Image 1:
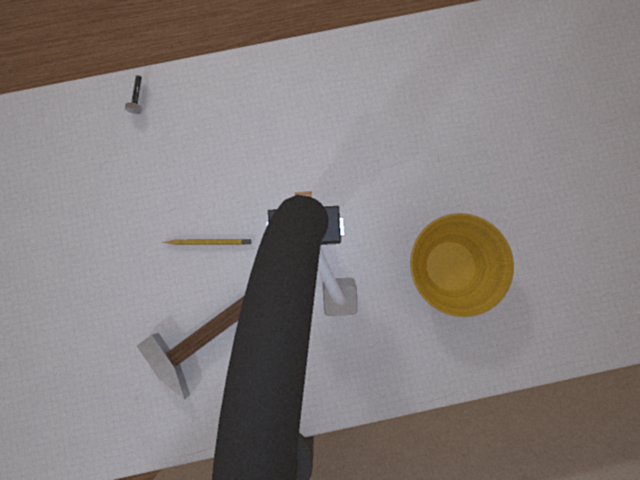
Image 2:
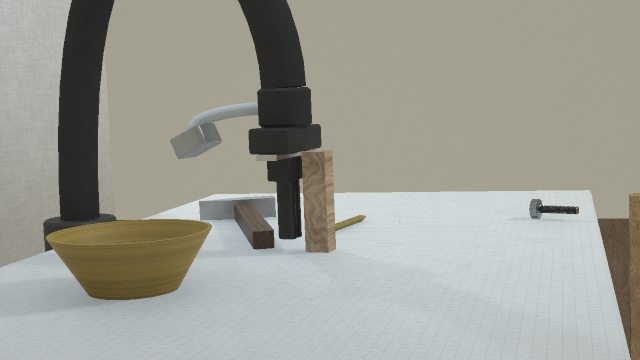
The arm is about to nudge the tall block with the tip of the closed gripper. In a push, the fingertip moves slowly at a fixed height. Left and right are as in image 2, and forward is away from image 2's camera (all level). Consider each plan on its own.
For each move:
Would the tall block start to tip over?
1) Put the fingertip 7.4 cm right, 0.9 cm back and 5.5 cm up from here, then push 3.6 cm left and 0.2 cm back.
Yes
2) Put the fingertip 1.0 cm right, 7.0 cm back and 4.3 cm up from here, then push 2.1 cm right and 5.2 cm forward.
Yes
